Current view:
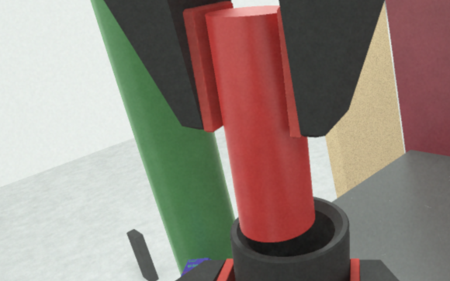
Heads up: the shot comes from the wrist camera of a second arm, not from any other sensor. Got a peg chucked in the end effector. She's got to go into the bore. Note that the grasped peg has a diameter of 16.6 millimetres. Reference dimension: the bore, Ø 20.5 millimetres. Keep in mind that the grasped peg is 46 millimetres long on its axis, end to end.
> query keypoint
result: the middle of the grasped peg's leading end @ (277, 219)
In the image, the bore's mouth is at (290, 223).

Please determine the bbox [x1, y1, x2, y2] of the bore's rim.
[245, 201, 334, 251]
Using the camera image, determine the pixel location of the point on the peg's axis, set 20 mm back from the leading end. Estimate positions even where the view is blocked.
(267, 137)
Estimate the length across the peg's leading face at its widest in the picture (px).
75
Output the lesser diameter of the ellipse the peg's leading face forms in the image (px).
40
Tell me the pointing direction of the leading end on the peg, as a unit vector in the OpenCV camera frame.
[0.06, 0.93, 0.36]
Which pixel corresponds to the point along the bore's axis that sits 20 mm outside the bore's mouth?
(285, 143)
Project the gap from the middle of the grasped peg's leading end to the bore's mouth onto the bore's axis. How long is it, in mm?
2.5 mm
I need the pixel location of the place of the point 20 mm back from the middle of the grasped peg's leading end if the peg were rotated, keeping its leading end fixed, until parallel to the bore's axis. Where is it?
(271, 137)
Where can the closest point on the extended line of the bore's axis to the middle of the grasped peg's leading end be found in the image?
(289, 214)
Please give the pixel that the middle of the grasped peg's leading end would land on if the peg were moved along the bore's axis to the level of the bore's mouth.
(278, 229)
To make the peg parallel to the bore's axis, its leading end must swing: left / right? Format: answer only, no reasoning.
Left
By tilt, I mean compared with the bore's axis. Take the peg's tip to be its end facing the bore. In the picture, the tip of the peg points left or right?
right
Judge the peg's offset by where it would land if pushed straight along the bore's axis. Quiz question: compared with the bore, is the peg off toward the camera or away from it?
Toward it
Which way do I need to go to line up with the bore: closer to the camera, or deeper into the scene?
Deeper into the scene.
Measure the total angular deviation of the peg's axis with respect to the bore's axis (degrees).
2.4
